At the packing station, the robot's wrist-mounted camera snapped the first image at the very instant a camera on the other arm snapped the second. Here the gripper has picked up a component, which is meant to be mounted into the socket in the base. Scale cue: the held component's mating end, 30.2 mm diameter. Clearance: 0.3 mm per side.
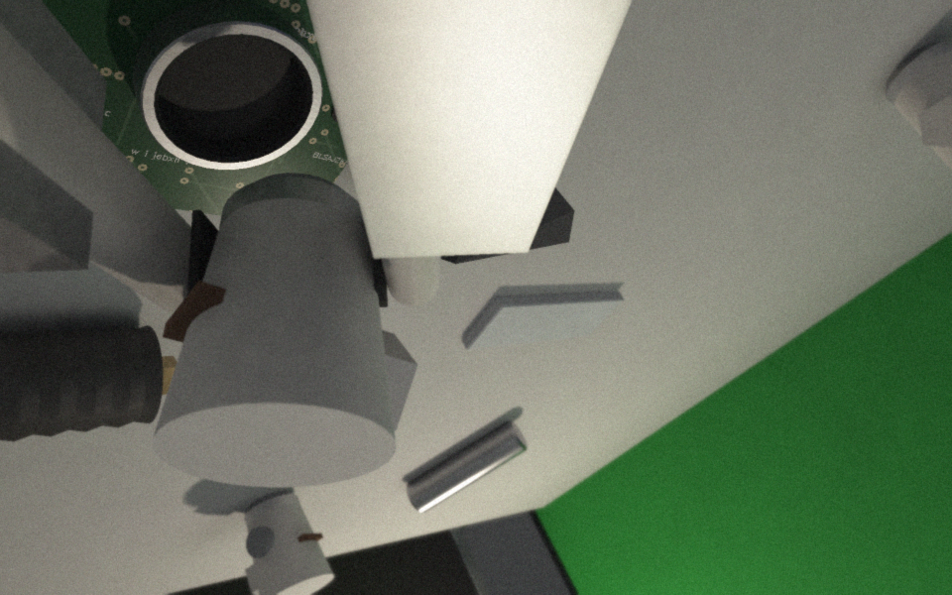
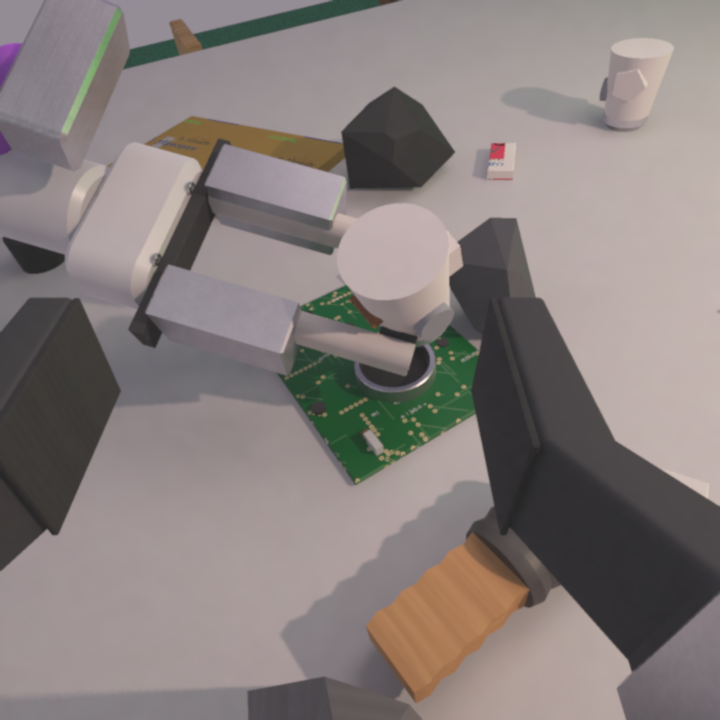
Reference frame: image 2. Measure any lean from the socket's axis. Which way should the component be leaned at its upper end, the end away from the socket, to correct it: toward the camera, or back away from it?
Back away from it

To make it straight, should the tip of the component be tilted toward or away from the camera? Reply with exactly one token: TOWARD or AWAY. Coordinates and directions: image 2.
TOWARD

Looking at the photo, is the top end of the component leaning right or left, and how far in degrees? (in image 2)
Left, 9°

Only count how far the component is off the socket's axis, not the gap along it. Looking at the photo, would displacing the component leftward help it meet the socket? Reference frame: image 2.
Yes

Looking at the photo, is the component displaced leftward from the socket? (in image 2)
No

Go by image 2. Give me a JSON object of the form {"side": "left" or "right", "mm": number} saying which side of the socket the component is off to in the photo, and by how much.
{"side": "right", "mm": 10.8}
